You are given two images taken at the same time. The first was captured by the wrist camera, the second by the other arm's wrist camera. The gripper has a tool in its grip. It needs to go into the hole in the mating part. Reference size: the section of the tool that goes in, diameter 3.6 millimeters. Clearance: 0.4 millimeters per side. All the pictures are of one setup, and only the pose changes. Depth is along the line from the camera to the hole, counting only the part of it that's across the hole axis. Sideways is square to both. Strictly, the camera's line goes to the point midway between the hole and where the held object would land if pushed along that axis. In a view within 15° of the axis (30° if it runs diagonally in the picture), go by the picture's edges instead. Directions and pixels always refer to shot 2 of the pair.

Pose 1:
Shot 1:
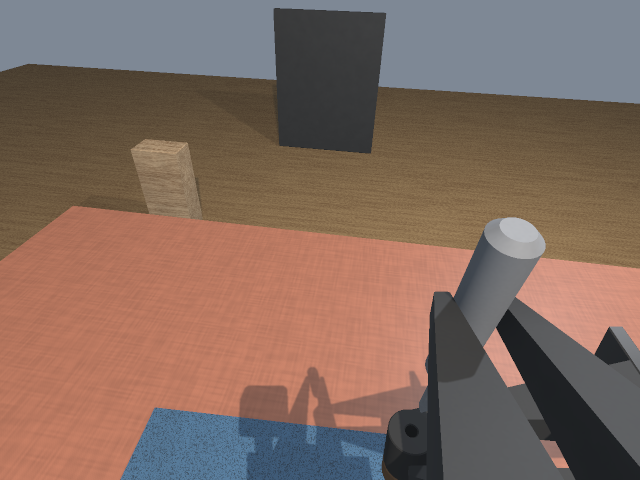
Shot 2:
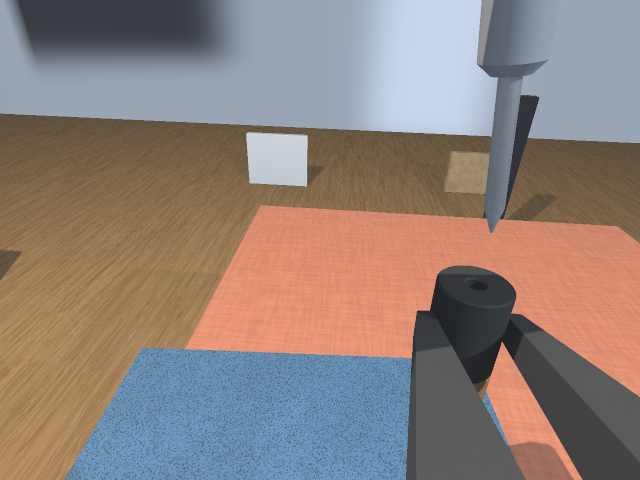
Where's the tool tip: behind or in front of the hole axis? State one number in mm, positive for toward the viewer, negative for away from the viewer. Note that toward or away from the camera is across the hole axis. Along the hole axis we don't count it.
1.5
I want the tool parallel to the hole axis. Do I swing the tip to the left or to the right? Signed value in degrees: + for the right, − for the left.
-6
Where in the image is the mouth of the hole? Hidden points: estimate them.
(475, 283)
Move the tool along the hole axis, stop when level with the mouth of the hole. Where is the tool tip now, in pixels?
(476, 287)
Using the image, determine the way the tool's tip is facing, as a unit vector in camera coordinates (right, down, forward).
[0.12, 0.86, 0.50]
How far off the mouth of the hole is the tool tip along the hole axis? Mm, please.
13.1 mm

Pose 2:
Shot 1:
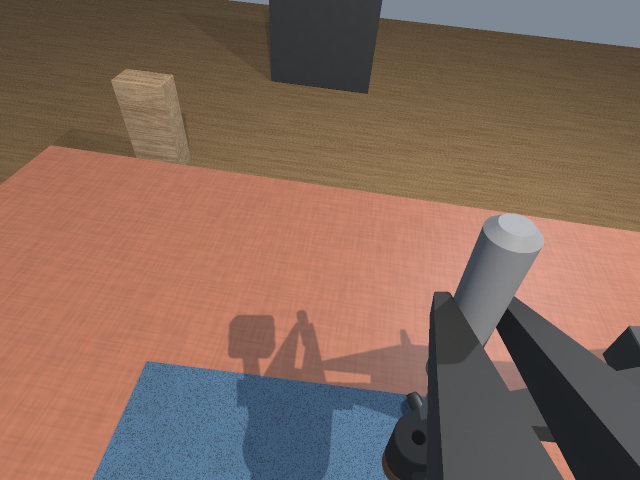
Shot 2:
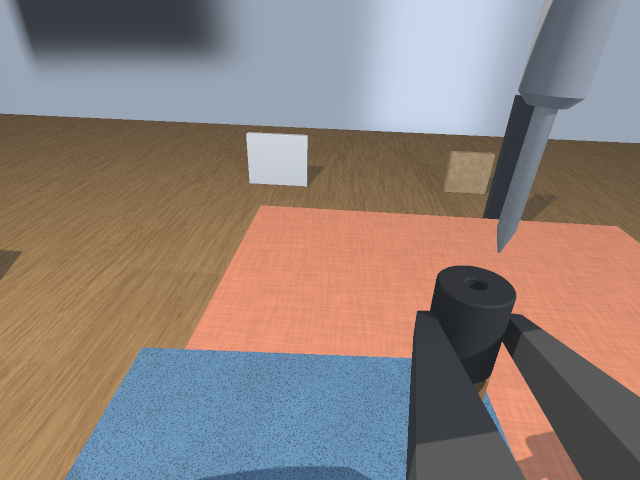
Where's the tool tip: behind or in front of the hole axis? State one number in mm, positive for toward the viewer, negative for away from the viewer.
-1.6
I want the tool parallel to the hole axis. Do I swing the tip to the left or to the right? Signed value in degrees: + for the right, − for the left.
2
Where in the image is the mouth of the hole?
(475, 283)
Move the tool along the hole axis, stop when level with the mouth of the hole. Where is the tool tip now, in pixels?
(489, 283)
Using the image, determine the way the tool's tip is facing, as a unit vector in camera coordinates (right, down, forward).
[-0.07, 0.89, 0.46]
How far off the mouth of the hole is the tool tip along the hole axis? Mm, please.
7.8 mm

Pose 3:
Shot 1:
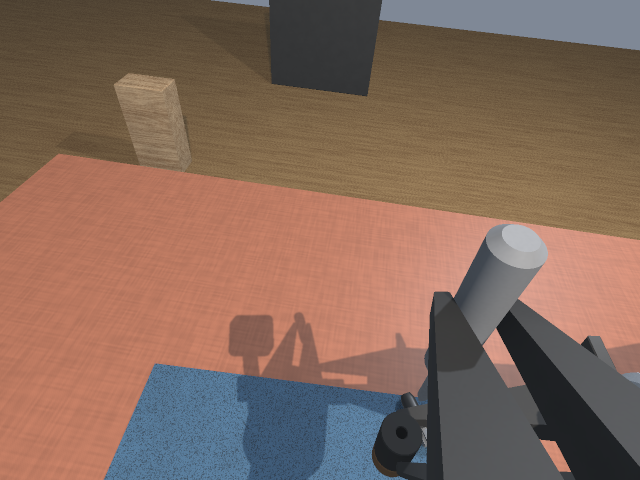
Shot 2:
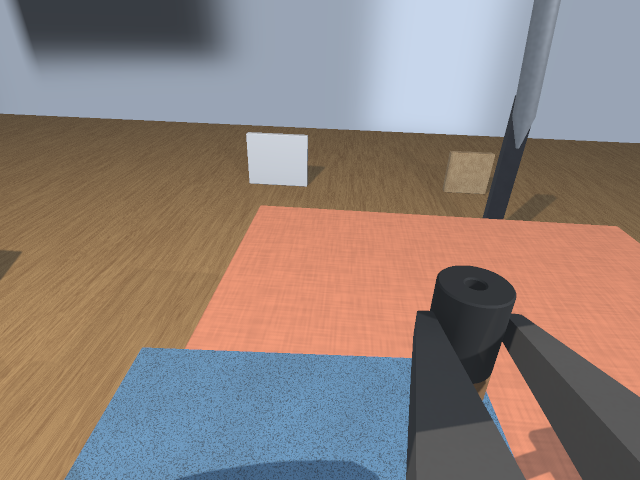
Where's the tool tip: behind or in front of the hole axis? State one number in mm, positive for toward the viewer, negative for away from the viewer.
0.7
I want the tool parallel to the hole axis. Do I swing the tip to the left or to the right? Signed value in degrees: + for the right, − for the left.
-3
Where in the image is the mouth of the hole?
(475, 283)
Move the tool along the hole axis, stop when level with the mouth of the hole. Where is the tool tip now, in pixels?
(480, 286)
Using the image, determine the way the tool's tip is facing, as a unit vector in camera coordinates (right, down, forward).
[0.04, 0.89, 0.46]
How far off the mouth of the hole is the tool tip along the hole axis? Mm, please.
29.7 mm

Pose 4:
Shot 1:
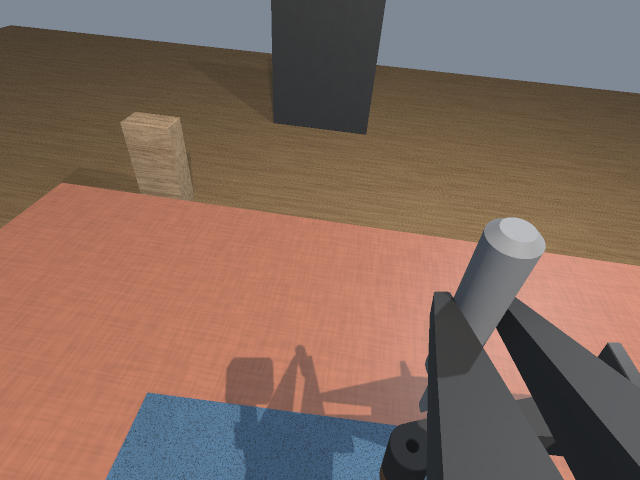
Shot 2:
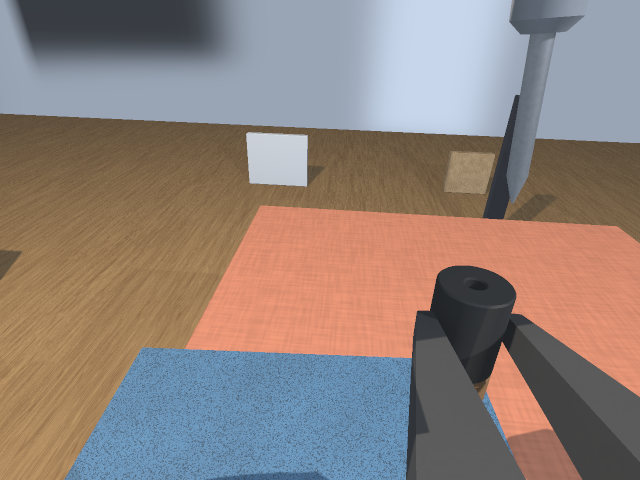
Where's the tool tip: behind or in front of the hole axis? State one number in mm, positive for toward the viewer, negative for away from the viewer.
-1.4
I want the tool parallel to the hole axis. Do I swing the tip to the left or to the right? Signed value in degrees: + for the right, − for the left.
-5
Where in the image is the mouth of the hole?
(475, 283)
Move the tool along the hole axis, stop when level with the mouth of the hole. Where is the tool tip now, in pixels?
(489, 284)
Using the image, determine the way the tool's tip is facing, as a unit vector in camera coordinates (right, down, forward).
[0.07, 0.88, 0.46]
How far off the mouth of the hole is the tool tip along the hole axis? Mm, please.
18.9 mm

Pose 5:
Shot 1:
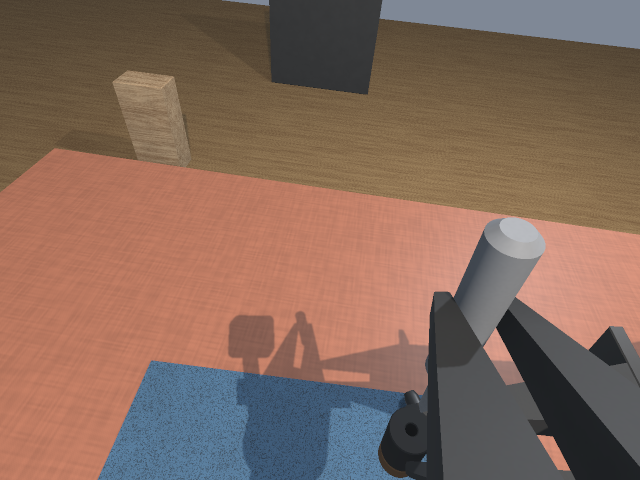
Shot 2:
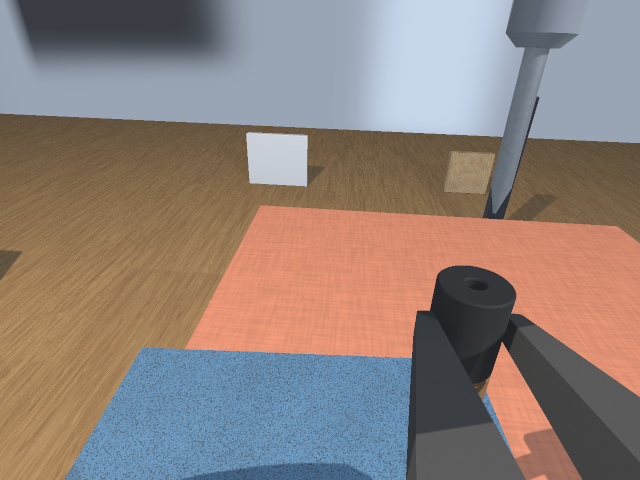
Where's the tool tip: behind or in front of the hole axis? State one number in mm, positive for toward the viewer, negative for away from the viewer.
0.0
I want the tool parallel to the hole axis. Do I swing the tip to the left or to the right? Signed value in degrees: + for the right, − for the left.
0
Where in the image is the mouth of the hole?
(475, 283)
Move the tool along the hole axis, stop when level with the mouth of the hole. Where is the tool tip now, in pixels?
(475, 283)
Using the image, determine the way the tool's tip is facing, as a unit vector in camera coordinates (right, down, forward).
[-0.03, 0.89, 0.46]
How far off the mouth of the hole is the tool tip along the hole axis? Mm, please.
16.6 mm
